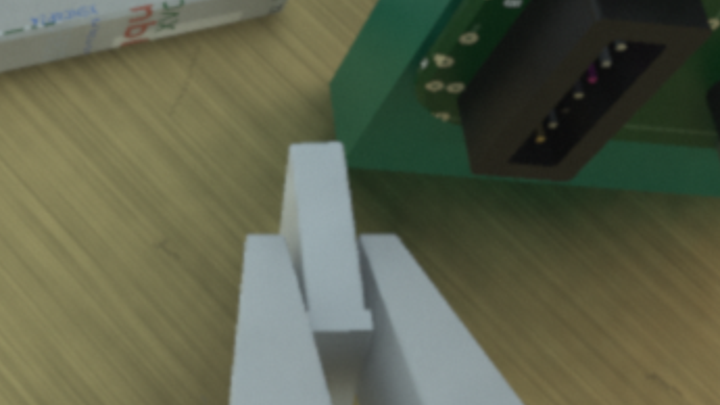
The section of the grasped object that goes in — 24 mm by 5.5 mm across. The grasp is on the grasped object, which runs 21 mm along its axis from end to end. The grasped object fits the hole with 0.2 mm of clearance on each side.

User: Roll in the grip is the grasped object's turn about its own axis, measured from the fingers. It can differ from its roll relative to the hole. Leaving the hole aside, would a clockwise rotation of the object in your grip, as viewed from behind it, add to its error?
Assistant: No

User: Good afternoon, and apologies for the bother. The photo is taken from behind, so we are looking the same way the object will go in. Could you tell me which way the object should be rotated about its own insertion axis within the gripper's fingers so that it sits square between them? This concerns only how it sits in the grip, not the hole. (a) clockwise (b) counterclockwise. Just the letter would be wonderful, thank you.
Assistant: a

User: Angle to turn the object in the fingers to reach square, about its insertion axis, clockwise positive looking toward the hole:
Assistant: +5°

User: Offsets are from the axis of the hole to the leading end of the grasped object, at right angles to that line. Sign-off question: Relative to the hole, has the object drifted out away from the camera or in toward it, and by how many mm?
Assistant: Out away from the camera, 6.5 mm

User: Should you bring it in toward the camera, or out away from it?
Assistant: In toward the camera

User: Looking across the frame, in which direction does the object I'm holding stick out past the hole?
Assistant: To the left.

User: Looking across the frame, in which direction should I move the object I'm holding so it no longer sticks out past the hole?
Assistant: To the right.

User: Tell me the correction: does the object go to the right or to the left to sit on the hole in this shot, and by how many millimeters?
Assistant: To the right, 29.4 millimeters

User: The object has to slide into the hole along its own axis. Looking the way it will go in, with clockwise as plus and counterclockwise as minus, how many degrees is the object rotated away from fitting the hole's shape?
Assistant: -13°

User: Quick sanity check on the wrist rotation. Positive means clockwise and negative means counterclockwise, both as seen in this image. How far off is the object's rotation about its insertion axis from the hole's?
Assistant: -13°

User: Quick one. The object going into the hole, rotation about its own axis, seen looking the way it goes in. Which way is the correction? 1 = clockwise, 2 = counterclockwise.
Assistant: 1
